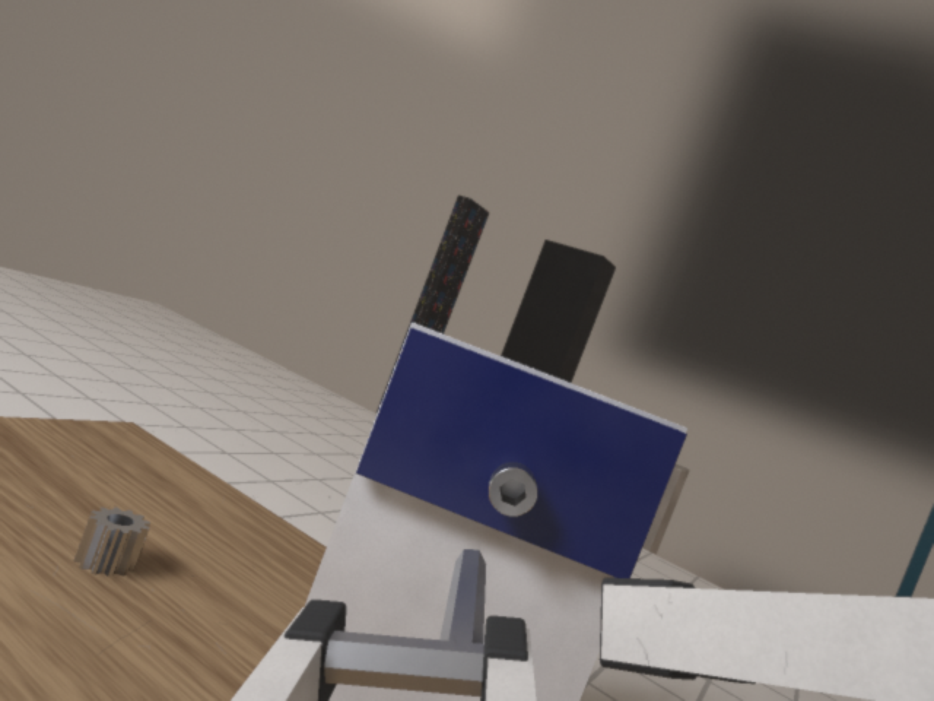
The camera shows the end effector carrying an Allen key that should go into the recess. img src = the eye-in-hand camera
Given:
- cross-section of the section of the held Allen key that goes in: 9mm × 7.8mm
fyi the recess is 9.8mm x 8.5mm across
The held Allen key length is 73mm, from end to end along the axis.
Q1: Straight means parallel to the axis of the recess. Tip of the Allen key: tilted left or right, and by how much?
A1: Left by 2°
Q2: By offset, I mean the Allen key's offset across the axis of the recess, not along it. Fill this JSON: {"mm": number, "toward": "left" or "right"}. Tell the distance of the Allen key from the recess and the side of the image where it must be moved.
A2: {"mm": 12.1, "toward": "right"}
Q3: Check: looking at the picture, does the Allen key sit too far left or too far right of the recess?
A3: Too far left
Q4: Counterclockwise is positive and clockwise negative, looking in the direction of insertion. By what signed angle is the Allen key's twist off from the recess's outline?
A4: +17°
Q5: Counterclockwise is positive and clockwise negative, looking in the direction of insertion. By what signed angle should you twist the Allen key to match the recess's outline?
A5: -17°
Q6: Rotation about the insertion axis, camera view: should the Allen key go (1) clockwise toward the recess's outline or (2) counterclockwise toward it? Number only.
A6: 1
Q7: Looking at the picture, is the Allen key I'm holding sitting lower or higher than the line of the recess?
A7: lower
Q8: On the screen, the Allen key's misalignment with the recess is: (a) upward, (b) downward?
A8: (b) downward
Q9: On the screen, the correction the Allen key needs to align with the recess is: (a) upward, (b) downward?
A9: (a) upward
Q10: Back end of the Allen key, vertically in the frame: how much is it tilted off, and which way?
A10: 3°, up
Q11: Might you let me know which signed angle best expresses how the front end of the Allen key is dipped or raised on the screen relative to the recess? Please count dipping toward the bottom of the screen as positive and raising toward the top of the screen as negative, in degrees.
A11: +3°
